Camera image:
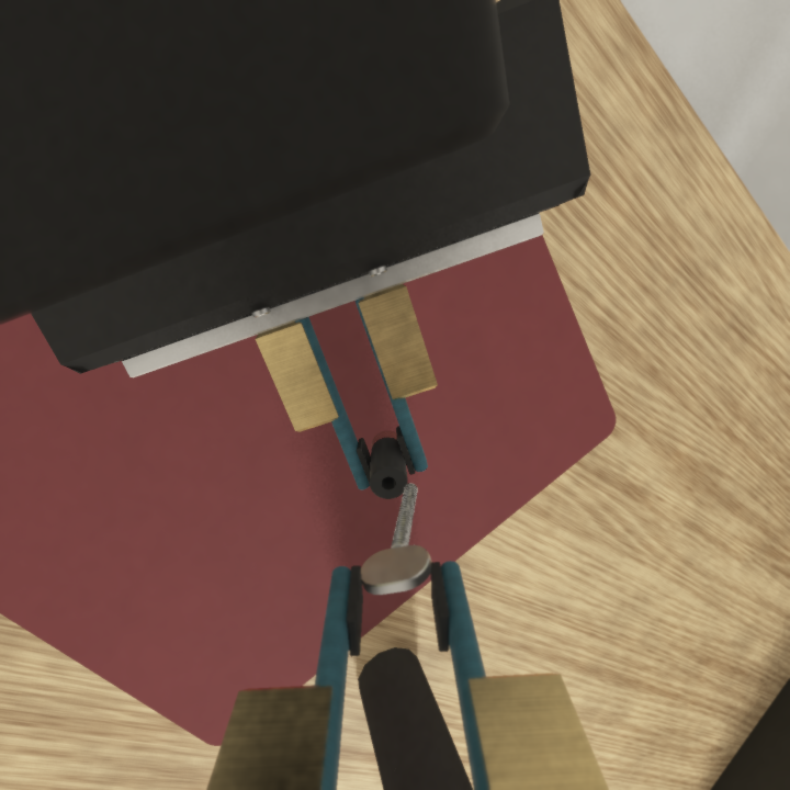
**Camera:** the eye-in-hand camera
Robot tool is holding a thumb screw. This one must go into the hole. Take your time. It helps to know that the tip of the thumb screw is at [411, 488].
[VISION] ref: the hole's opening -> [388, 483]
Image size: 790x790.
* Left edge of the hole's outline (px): [381, 483]
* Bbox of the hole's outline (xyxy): [381, 476, 396, 489]
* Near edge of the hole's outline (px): [388, 476]
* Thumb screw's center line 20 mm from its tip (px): [402, 532]
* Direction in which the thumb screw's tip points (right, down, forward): [0.14, -0.33, 0.93]
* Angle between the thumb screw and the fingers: 10°
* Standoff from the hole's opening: 3.0 mm
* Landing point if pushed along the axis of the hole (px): [410, 483]
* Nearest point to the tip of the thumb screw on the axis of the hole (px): [388, 488]
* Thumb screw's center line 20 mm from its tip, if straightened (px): [416, 533]
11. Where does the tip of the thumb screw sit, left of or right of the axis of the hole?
Right
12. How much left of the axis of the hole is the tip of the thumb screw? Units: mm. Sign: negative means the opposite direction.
-6.5
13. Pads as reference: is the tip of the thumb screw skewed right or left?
Right
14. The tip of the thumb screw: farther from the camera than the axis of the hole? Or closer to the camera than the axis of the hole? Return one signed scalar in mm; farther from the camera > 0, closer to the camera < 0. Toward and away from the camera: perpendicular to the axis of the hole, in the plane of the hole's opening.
0.5
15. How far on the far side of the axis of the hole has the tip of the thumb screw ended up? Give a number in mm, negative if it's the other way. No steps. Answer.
0.5
